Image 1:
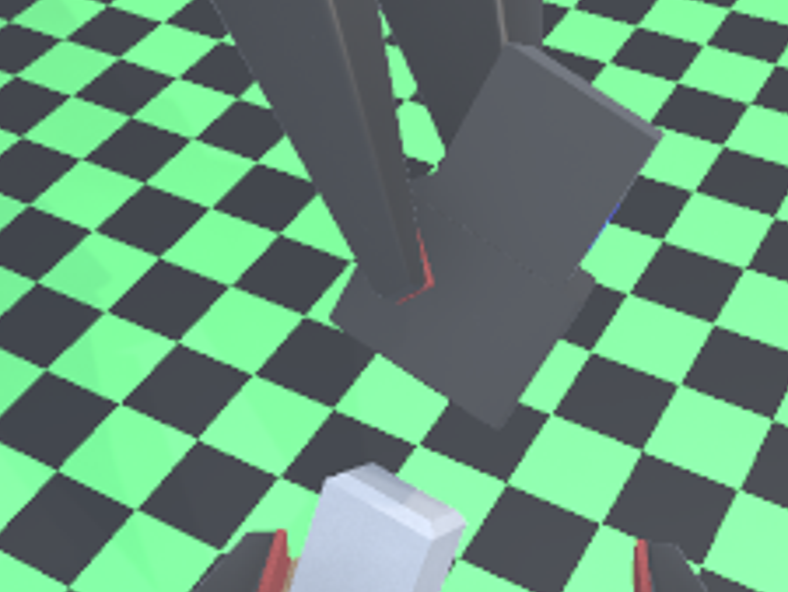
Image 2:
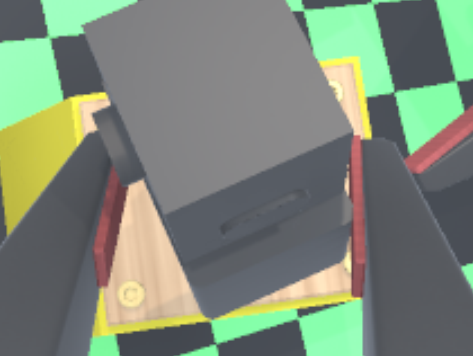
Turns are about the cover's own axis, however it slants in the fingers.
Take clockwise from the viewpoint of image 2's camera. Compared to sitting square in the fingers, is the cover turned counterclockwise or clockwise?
Counterclockwise
